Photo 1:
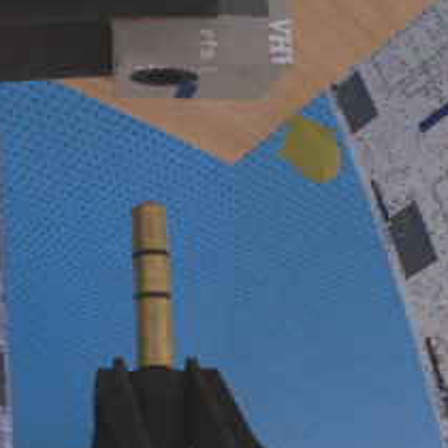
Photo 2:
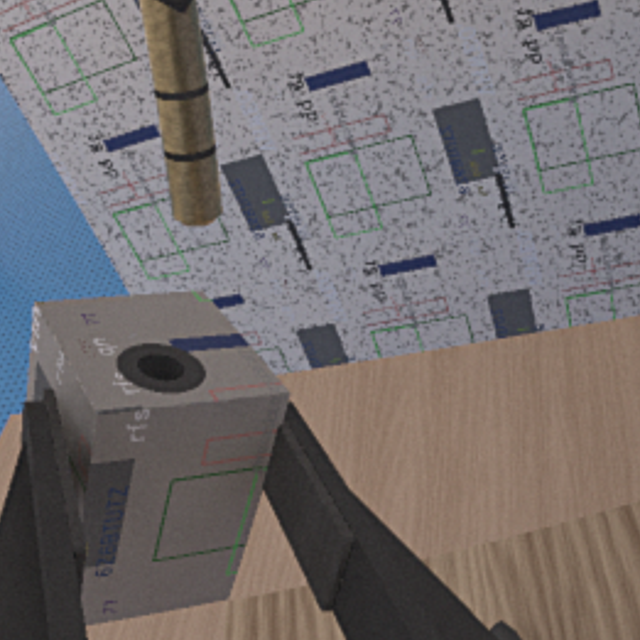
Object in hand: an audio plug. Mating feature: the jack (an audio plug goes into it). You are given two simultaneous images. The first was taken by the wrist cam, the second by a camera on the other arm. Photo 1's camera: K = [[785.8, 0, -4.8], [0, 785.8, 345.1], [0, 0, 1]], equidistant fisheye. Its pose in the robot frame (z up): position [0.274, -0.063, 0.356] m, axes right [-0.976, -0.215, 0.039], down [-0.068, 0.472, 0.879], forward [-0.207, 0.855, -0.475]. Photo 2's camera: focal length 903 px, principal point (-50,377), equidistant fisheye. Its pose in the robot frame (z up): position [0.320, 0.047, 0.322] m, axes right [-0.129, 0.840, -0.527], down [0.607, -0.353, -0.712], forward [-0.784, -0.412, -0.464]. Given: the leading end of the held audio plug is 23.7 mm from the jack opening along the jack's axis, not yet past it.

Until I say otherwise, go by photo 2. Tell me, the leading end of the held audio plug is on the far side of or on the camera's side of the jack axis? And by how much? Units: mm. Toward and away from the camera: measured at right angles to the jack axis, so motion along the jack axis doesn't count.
2.8 mm to the camera's side
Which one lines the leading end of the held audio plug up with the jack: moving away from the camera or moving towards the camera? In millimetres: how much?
2.8 mm away
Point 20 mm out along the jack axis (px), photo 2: (182,235)
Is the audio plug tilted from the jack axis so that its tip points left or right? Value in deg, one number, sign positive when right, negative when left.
13.8
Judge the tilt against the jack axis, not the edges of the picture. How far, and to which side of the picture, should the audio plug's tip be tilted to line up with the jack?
13.8° to the left
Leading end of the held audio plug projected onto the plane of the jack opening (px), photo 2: (170,380)
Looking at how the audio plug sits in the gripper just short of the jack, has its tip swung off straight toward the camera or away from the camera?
Its tip has swung 4.8° away from the camera.
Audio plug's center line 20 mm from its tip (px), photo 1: (152,315)
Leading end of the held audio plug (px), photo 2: (198,219)
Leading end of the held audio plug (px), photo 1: (147,205)
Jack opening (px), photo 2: (161,367)
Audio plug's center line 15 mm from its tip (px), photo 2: (183,103)
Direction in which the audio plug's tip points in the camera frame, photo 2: [0.23, 0.80, 0.55]
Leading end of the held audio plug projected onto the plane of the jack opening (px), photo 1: (146,77)
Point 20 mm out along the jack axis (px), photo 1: (165,185)
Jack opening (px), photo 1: (164,77)
